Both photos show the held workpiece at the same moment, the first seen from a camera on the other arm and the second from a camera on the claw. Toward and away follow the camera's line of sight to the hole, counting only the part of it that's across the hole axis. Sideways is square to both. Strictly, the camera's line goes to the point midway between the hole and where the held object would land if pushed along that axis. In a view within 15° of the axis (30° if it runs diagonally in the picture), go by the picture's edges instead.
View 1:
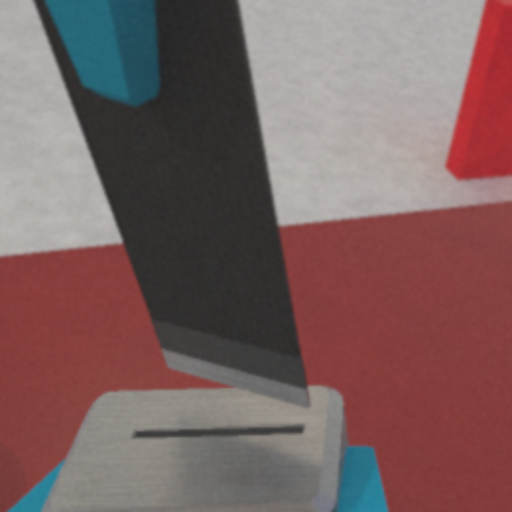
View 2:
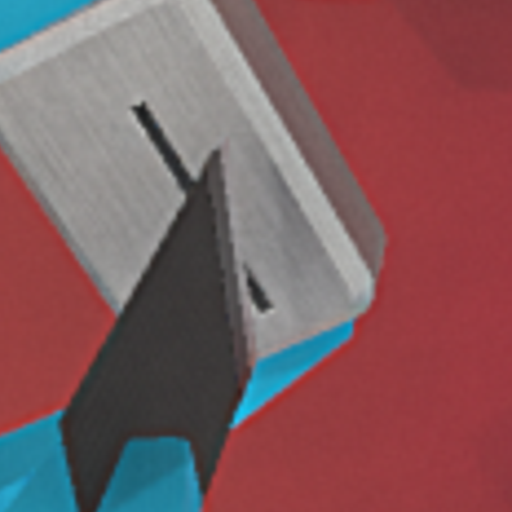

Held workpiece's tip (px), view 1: (237, 386)
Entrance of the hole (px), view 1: (218, 431)
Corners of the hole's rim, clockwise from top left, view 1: (135, 429), (303, 424), (302, 432), (132, 437)
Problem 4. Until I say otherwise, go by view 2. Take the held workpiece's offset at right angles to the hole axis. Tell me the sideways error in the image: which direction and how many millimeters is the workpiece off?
Right, 5.2 mm
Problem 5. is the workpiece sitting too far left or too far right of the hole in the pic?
too far right
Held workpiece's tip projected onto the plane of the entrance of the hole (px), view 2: (250, 227)
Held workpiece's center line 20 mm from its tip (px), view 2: (201, 337)
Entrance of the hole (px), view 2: (204, 213)
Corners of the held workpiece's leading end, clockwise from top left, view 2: (220, 138), (227, 138), (257, 354), (251, 354)
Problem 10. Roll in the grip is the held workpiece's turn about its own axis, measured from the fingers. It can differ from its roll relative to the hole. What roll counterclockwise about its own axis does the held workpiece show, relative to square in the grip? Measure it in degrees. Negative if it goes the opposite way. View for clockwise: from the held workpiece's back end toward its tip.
0
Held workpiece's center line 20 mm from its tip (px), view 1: (207, 279)
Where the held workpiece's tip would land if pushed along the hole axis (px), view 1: (245, 413)
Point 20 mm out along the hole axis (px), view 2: (162, 293)
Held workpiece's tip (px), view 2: (239, 250)
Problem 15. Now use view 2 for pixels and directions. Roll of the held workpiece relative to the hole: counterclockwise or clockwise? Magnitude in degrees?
24 deg clockwise
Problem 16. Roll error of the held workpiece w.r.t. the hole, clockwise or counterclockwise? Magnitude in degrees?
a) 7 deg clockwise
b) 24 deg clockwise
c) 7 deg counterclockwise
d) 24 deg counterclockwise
b
